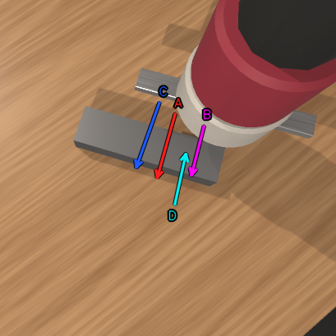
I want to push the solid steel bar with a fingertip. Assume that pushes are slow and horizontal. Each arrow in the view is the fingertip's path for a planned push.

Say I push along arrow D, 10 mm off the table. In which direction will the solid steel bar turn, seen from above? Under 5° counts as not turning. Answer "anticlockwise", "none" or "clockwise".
anticlockwise
